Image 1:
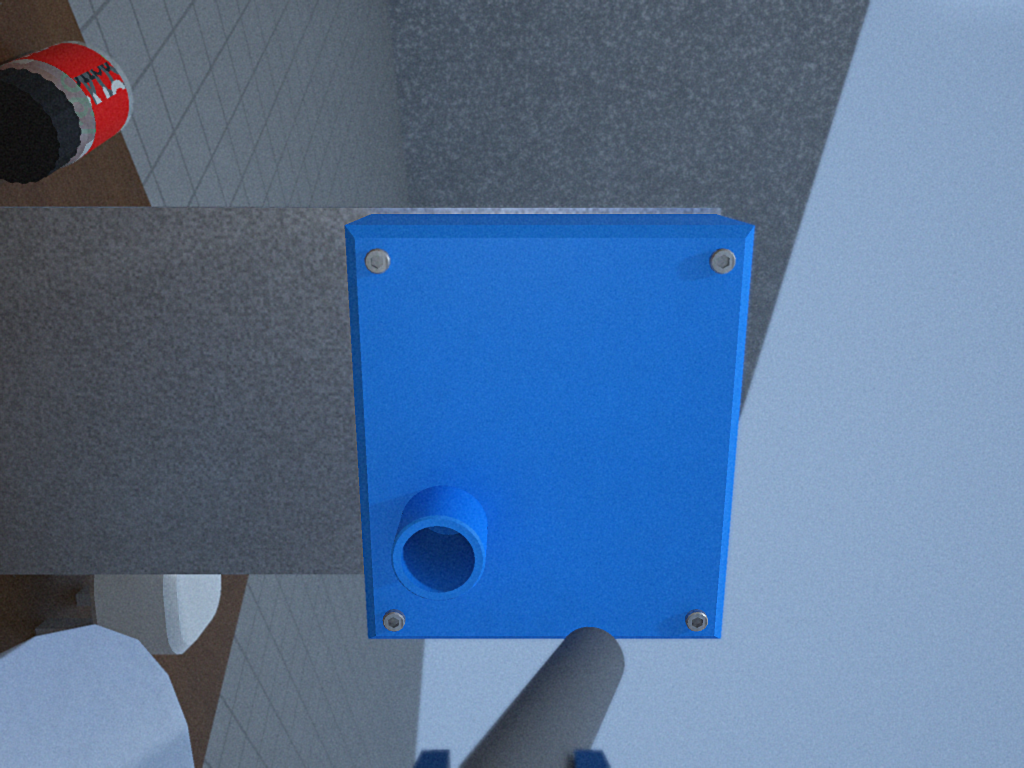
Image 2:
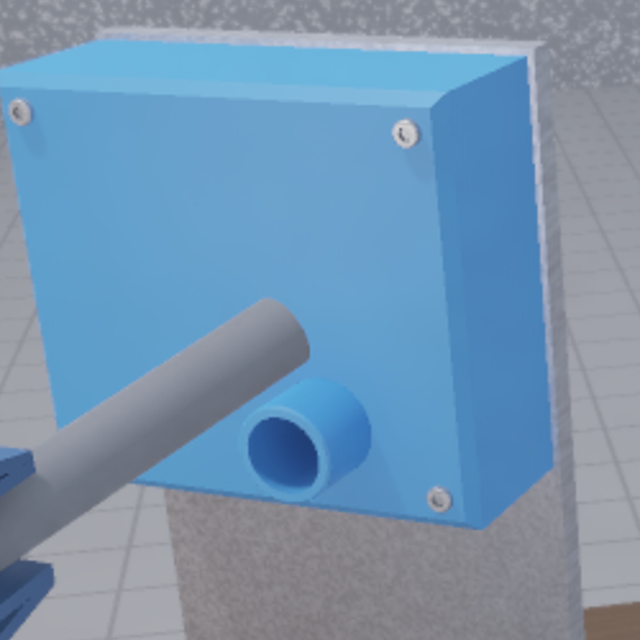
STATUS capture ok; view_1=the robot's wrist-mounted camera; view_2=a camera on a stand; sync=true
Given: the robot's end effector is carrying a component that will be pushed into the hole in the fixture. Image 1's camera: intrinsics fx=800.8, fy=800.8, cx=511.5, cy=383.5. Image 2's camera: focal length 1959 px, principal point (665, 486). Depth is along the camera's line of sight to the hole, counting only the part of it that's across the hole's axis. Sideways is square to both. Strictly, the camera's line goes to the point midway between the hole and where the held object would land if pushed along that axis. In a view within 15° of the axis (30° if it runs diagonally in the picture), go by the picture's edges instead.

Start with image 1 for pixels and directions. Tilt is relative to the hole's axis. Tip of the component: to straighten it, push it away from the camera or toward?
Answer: Toward
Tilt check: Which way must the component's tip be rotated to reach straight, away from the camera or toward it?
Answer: The tip must be rotated 20° toward the camera.
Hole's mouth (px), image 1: (438, 559)
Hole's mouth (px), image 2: (283, 455)
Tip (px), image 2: (283, 331)
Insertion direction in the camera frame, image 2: [0.36, -0.38, 0.85]
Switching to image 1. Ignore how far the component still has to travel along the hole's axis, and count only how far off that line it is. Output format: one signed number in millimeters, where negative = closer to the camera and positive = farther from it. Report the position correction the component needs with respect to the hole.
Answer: -10.6
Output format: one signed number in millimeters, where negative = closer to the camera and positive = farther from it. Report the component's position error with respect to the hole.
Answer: 10.6
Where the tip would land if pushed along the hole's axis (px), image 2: (329, 304)
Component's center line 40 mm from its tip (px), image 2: (41, 492)
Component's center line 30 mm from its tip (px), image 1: (550, 727)
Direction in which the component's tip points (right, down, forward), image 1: [0.25, 0.08, 0.96]
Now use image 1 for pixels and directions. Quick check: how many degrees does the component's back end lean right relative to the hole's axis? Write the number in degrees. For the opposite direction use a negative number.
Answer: -15
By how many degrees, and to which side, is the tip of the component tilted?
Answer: 15° to the right
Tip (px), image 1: (591, 661)
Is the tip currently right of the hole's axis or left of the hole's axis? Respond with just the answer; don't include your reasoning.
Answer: Right
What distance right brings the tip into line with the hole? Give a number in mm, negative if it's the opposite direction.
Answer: -24.1
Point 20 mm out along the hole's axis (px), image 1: (425, 629)
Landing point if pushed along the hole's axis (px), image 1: (584, 617)
